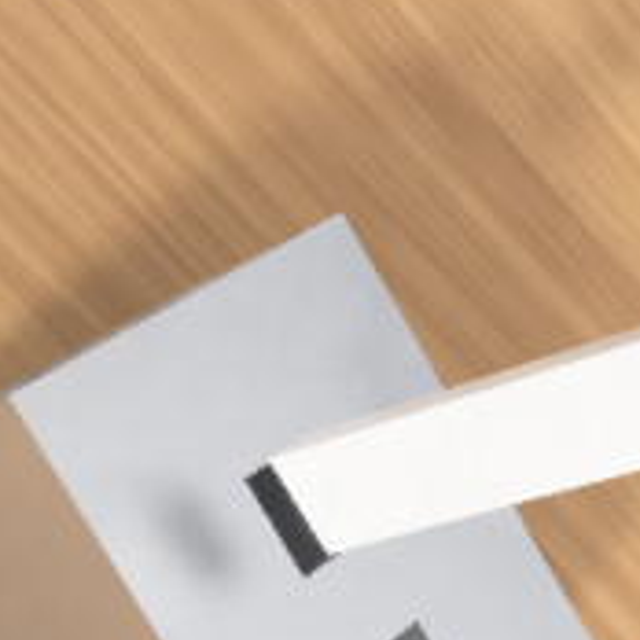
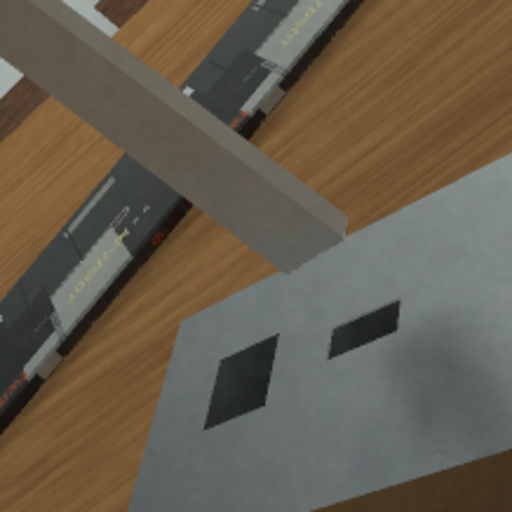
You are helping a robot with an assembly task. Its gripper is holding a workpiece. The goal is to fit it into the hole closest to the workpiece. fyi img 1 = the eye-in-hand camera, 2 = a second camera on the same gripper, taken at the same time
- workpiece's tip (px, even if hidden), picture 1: (310, 496)
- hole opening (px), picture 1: (294, 515)
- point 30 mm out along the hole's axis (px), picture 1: (547, 423)
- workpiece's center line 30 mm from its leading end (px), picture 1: (593, 412)
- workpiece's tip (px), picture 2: (319, 247)
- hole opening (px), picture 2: (362, 329)
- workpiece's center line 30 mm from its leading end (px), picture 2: (76, 63)
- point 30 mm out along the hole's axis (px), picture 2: (125, 131)
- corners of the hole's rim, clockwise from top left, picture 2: (331, 328), (399, 298), (396, 329), (326, 359)
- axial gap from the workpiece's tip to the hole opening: 7.5 mm
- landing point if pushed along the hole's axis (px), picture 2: (378, 297)
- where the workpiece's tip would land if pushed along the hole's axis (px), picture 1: (251, 518)

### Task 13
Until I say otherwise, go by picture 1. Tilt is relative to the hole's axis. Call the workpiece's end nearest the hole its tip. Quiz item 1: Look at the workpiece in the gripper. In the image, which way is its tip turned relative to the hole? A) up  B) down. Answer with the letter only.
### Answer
A

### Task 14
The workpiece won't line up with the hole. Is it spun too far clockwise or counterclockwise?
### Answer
It's spun 3° too far counterclockwise.

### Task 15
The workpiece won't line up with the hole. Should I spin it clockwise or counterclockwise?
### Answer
Spin it 3° clockwise.

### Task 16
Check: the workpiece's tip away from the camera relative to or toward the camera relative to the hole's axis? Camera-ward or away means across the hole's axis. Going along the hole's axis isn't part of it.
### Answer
toward

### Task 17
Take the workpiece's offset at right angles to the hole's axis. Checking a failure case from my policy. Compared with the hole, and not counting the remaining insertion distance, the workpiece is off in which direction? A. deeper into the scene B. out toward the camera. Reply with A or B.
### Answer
B

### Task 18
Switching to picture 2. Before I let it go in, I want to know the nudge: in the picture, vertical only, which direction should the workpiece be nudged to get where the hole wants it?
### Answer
Down

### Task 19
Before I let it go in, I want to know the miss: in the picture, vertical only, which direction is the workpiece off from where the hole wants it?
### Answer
Up
